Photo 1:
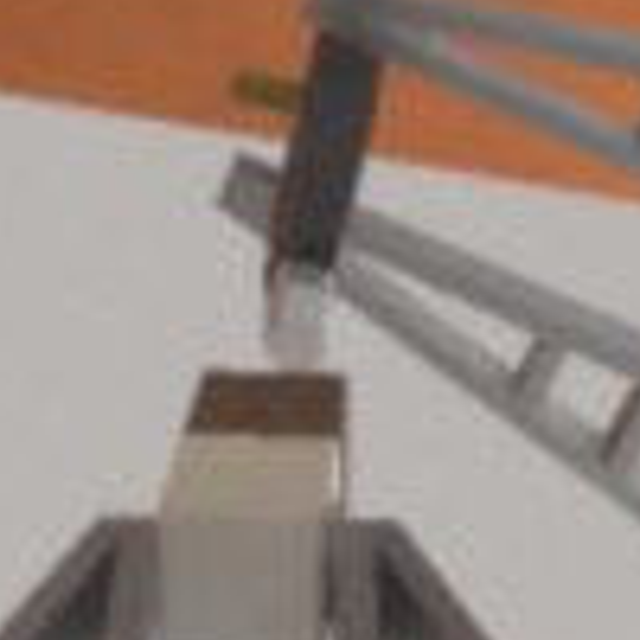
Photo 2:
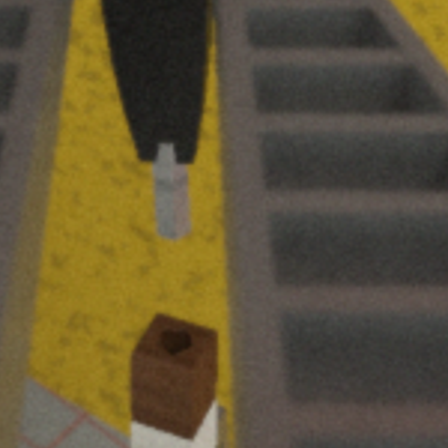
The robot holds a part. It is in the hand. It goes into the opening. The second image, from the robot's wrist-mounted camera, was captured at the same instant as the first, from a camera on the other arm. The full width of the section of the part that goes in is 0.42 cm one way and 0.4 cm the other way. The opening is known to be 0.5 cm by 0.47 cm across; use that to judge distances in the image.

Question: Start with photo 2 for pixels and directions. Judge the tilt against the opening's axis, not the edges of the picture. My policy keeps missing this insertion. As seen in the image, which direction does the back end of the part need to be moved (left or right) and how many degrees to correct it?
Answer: Right, 3.5 degrees

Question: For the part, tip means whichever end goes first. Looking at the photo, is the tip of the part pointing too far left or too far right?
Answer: It's pointing too far right.

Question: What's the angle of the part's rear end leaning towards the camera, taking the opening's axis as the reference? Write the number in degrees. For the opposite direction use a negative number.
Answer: -2.5

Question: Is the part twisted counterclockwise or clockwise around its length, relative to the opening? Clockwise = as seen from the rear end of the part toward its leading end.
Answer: Counterclockwise

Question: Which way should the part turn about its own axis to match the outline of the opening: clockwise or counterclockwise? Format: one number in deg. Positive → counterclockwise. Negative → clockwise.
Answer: -13.5

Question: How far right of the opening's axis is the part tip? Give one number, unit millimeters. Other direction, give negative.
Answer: -0.3

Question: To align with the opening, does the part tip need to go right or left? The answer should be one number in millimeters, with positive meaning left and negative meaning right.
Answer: -0.3

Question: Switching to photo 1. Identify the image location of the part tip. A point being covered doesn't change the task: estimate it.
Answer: (294, 347)

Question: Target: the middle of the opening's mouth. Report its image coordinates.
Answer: (276, 440)

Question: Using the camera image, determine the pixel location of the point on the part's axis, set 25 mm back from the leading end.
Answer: (314, 220)

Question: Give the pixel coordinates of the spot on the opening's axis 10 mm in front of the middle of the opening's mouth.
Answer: (289, 388)

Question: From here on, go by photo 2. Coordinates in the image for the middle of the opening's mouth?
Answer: (174, 340)

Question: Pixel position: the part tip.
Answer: (173, 230)

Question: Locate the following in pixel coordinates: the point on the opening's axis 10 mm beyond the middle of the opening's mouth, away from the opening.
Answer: (175, 278)

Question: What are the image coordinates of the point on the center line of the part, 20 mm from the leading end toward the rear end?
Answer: (164, 91)

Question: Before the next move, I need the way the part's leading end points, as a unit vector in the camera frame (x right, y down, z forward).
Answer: [0.05, 0.93, 0.37]

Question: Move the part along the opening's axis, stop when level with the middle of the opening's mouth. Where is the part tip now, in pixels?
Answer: (172, 338)

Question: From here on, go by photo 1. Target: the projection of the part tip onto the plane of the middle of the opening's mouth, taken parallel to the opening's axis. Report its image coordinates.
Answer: (273, 434)

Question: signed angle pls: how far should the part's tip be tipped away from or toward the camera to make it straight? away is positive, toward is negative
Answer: -3.9°

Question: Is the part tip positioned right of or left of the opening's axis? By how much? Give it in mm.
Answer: 0.2 mm left
